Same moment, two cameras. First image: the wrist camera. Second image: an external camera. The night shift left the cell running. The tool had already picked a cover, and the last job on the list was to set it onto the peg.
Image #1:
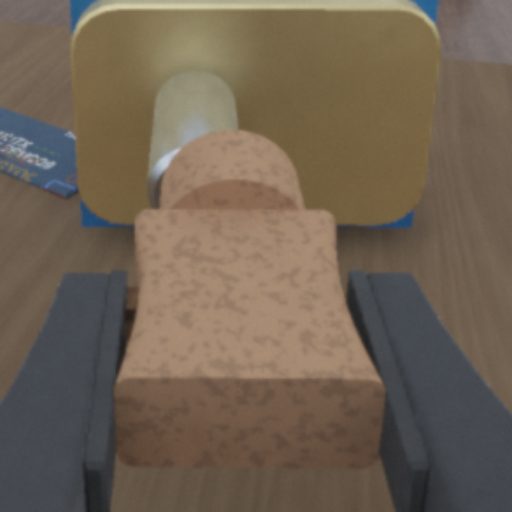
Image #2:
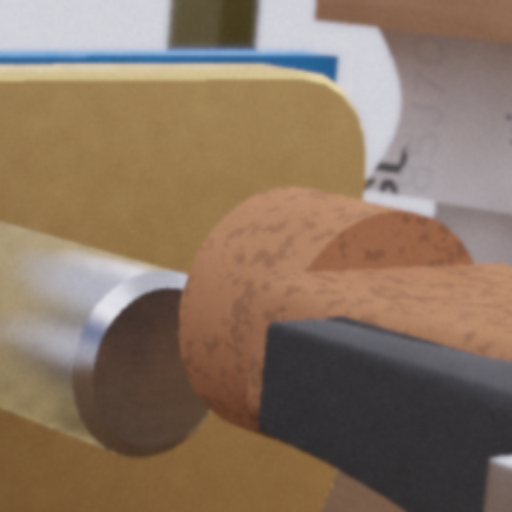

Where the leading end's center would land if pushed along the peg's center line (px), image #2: (212, 290)
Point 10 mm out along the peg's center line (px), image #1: (197, 227)
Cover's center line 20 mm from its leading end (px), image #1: (236, 269)
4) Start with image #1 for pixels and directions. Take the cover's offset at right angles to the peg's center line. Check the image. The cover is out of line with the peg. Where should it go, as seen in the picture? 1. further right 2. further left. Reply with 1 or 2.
2
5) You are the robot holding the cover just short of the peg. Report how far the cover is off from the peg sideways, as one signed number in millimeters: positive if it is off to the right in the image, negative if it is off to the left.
+5.8 mm
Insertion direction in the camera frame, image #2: [-0.49, -0.24, 0.84]
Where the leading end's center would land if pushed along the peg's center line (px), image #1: (227, 159)
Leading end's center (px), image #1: (229, 190)
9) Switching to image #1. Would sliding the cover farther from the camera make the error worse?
No
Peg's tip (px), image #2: (160, 367)
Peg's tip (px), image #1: (196, 194)
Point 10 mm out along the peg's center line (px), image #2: (224, 389)
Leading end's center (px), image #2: (277, 309)
